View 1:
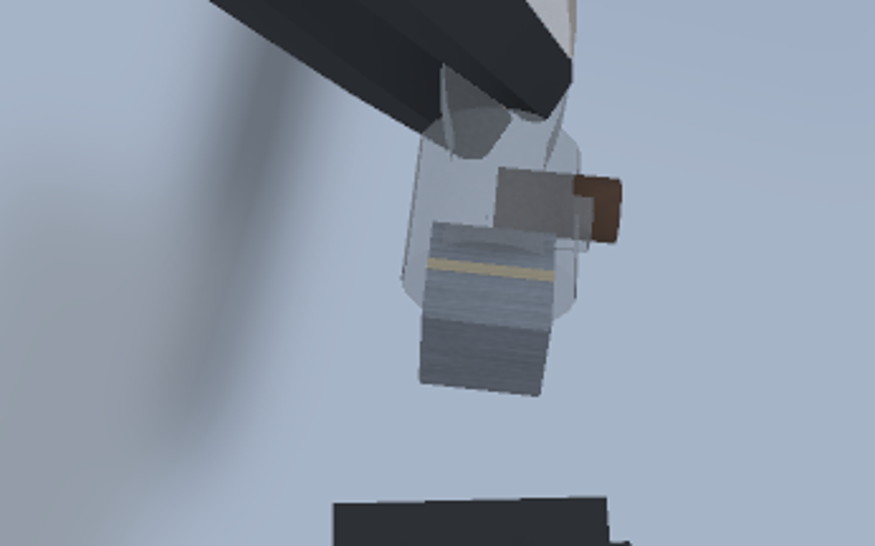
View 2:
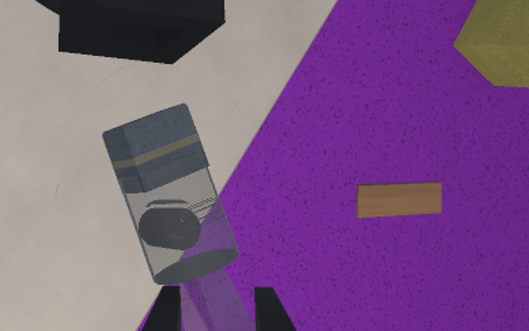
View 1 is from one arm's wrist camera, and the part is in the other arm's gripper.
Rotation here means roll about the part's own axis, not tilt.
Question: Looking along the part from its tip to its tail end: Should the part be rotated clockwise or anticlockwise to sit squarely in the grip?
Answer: clockwise
